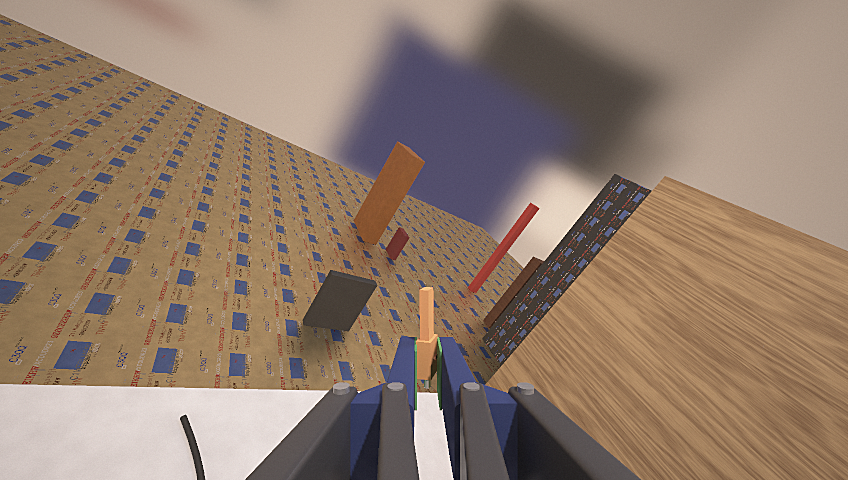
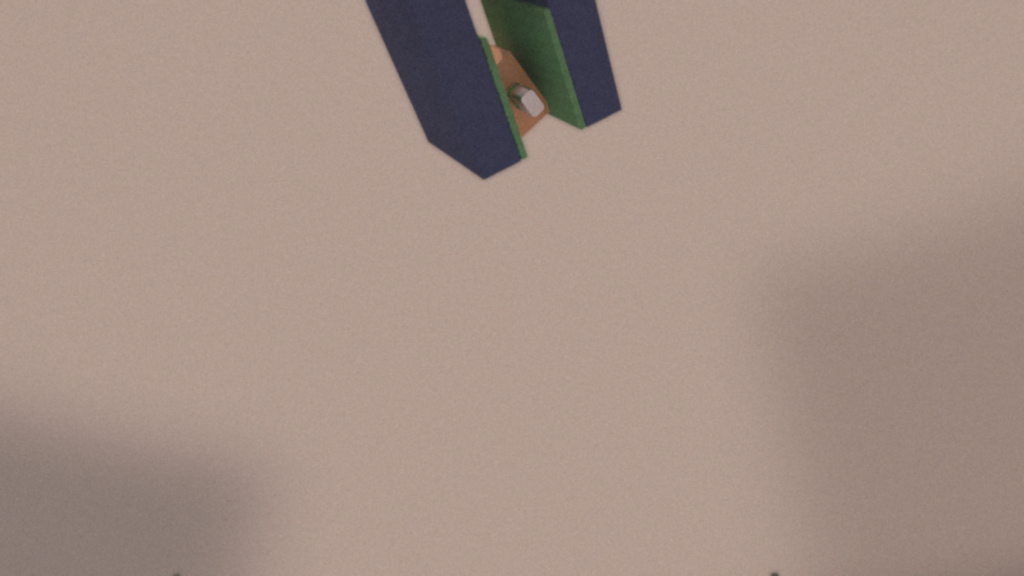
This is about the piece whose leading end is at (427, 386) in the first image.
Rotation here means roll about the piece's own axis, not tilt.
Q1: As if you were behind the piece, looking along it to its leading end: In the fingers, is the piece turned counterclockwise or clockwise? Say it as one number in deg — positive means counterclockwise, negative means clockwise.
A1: -18

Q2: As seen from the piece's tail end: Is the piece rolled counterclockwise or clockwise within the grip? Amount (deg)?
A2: 18° clockwise
